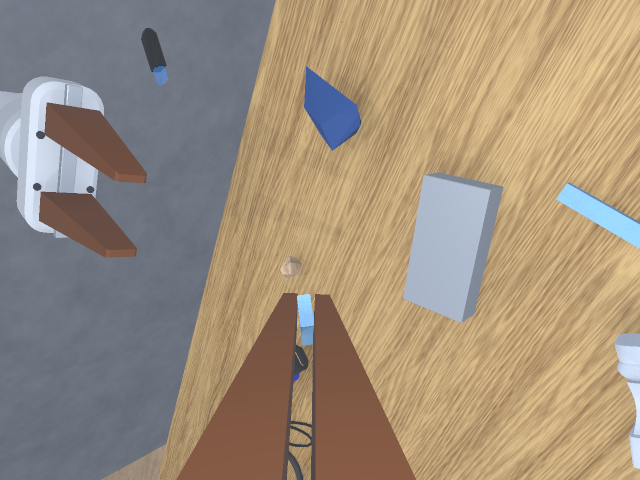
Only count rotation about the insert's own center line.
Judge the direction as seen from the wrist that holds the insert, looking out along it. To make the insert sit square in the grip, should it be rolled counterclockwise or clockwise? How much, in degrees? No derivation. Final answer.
clockwise, 10°

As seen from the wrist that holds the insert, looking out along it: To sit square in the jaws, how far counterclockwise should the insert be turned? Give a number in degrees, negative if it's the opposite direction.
-10

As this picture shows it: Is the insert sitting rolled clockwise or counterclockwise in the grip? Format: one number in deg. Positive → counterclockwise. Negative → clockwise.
10
